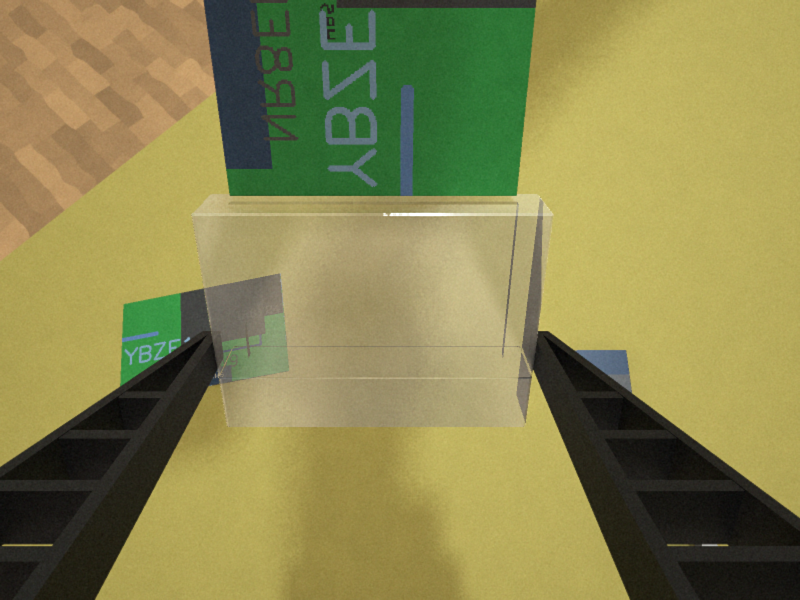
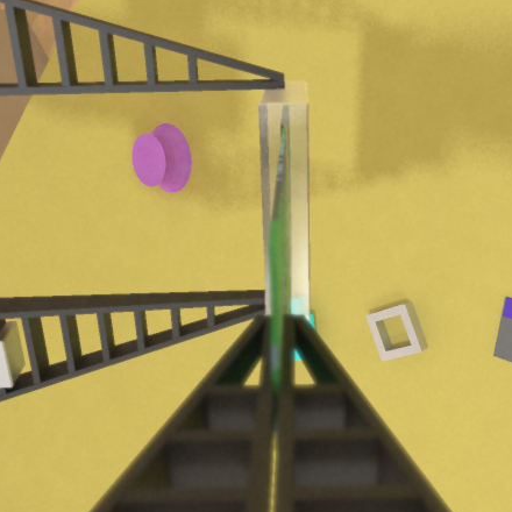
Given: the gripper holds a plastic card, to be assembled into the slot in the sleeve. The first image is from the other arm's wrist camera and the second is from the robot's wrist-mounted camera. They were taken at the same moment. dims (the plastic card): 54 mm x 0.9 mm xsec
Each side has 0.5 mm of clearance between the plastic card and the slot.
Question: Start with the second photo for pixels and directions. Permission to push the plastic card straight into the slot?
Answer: Yes. It's lined up and straight, so push it straight in.

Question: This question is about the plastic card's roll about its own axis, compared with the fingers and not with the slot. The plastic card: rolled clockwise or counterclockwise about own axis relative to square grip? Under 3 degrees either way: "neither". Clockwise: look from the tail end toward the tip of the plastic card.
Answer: neither

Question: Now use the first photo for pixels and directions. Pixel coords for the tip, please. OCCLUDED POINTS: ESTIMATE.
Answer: x=373, y=195

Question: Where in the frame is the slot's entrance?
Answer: x=373, y=203

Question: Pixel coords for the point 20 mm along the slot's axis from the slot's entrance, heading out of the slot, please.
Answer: x=371, y=92

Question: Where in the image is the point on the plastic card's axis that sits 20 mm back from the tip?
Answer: x=371, y=83

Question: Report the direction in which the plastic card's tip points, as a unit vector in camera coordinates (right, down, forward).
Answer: [0.00, 0.89, 0.45]

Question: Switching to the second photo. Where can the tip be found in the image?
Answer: x=286, y=230

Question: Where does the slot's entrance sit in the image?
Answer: x=286, y=228

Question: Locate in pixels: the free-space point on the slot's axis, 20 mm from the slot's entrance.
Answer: x=284, y=254

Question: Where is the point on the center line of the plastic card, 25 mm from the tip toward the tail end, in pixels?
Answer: x=284, y=264

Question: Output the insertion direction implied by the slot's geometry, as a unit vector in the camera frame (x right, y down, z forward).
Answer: [-0.01, -0.40, 0.92]

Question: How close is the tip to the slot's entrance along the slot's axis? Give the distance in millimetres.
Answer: 1.5 mm

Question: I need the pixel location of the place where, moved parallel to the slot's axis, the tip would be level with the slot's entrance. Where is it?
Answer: x=286, y=228

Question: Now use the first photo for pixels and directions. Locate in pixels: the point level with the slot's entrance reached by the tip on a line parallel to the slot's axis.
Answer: x=373, y=203
